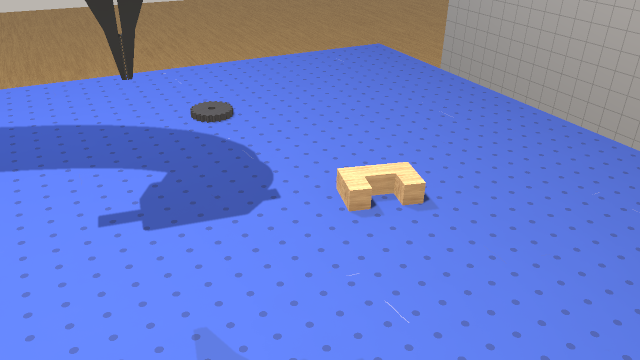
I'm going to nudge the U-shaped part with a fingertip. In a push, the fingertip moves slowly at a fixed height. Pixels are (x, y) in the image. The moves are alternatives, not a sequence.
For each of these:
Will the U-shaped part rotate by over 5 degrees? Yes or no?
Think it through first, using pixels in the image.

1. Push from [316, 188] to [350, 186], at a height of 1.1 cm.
Center of mass: [378, 184]
The line of the push goes through the center of mass.
That leaves almost no lever to turn it.
Answer: No

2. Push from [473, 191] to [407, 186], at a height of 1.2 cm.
Center of mass: [378, 184]
Looking along the push, its line passes 0.3 cm left of the center of mass.
That leaves almost no lever to turn it.
Answer: No
